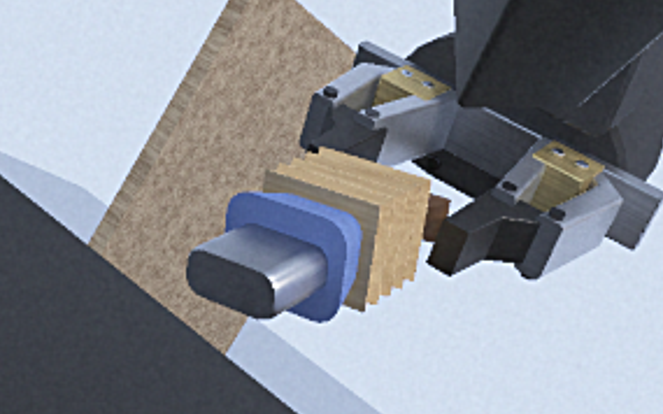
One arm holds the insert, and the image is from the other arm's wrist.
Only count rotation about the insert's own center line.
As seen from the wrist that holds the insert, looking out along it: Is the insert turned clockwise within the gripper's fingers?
Yes
